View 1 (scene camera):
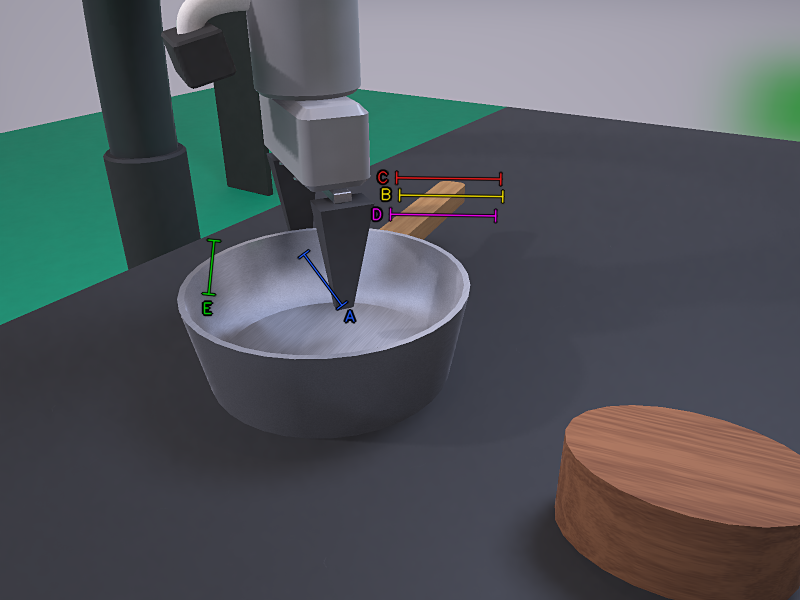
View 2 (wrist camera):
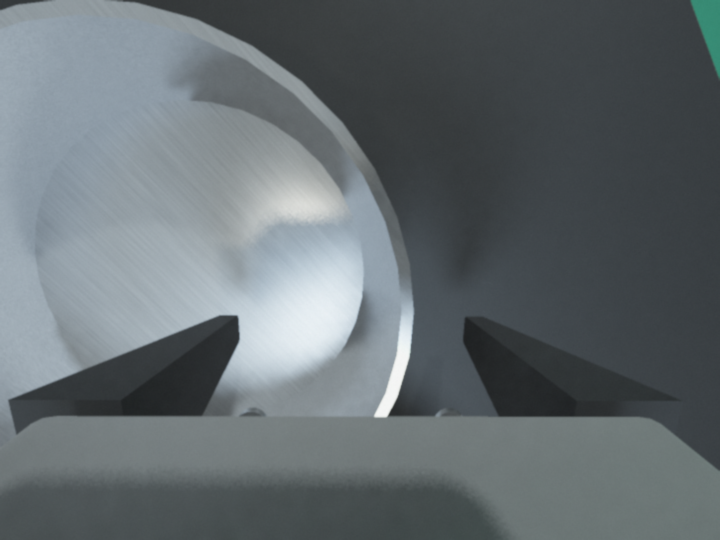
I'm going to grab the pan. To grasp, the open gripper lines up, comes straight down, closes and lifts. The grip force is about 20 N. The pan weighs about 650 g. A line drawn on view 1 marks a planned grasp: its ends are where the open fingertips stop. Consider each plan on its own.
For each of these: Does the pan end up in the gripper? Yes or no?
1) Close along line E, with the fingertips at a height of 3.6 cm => No
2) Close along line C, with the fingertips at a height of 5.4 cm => No
